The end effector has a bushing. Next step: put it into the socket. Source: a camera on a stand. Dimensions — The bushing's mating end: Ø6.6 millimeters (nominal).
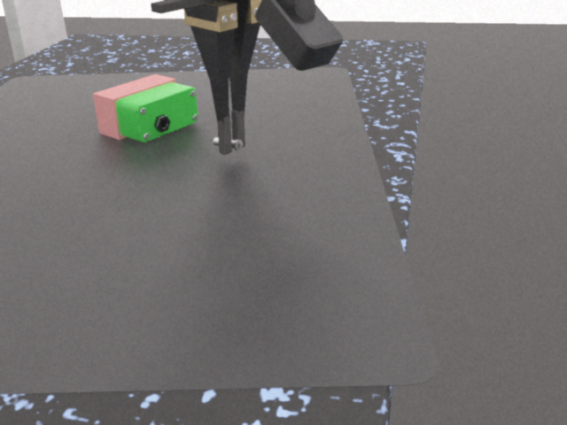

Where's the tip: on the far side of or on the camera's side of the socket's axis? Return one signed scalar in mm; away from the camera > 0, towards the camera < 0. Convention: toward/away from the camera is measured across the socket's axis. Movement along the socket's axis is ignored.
1.3

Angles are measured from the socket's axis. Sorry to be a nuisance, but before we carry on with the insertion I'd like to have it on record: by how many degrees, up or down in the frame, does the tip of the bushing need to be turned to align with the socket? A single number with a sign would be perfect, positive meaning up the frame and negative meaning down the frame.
+6°
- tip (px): (215,141)
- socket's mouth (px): (164,124)
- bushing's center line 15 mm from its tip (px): (230,143)
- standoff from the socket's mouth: 62.0 mm
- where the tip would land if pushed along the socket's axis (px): (164,126)
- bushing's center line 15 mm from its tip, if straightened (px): (229,145)
